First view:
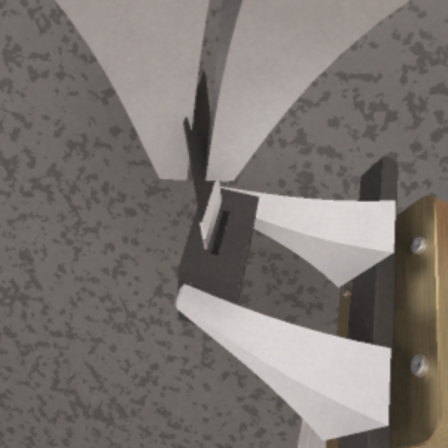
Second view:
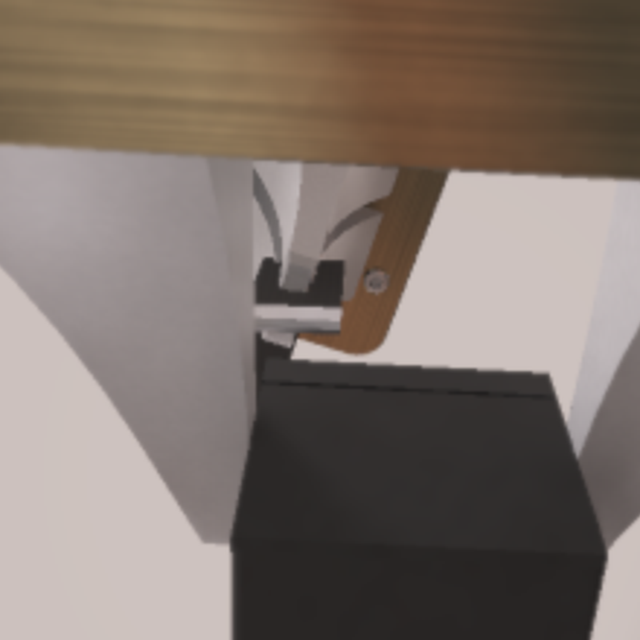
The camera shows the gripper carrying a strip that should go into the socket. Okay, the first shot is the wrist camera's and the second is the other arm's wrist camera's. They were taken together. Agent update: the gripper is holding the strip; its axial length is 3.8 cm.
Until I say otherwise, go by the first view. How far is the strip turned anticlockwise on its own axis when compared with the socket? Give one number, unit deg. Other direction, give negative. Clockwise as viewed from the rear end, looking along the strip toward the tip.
-1
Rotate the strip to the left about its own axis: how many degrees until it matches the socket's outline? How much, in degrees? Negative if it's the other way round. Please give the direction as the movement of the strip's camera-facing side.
-1
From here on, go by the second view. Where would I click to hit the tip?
(288, 330)
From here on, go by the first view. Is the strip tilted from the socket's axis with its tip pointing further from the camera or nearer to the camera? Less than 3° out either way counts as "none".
none
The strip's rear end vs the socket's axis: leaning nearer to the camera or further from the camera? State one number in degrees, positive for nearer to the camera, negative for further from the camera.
-1
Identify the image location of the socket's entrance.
(220, 231)
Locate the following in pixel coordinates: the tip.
(213, 224)
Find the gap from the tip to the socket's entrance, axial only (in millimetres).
24.5 mm
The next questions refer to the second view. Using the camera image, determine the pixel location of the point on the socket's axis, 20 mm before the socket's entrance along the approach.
(398, 353)
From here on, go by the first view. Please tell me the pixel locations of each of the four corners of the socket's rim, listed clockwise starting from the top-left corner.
(223, 209), (229, 211), (217, 254), (211, 253)
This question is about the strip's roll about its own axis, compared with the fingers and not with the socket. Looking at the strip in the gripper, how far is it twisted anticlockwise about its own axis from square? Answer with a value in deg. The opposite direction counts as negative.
-16
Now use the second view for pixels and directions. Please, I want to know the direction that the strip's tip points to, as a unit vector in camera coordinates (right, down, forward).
[0.00, 0.41, -0.91]
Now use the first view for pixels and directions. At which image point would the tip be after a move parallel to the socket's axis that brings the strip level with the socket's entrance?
(209, 276)
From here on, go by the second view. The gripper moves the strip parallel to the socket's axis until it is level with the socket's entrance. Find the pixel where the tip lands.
(271, 427)
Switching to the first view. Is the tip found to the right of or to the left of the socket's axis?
Left
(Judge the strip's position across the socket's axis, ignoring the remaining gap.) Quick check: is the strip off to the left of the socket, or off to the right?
It's off to the left.
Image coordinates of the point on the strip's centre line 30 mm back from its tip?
(199, 129)
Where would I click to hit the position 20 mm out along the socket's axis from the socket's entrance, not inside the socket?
(224, 187)
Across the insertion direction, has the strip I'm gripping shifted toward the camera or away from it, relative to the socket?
It has shifted toward the camera.
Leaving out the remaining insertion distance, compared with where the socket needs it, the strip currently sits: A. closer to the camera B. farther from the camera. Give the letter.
A
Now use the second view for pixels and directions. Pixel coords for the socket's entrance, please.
(402, 436)
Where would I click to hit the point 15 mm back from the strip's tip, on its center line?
(295, 298)
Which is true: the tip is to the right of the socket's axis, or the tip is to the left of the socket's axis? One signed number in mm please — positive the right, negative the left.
-13.3
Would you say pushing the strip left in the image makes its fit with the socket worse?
Yes
